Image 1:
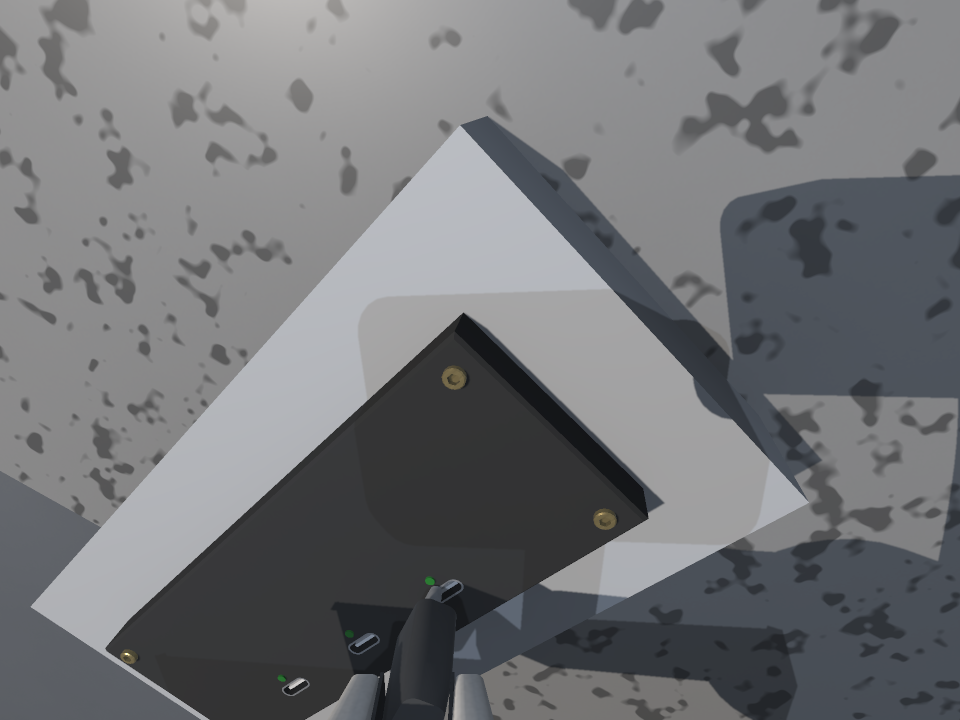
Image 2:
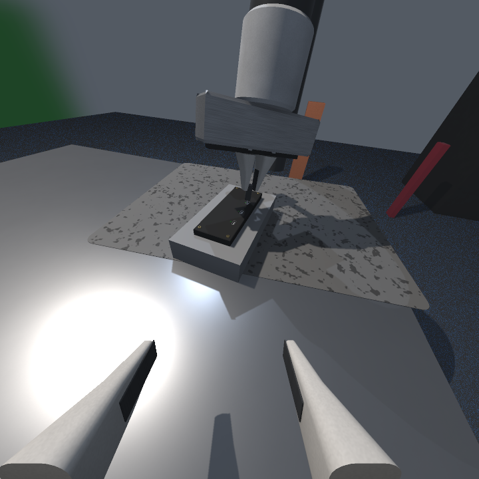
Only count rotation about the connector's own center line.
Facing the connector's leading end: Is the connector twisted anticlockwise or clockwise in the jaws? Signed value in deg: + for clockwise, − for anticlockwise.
-26
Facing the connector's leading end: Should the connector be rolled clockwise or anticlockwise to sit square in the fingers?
Clockwise
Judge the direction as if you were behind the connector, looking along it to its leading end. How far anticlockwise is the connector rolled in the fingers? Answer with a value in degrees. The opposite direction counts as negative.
-26
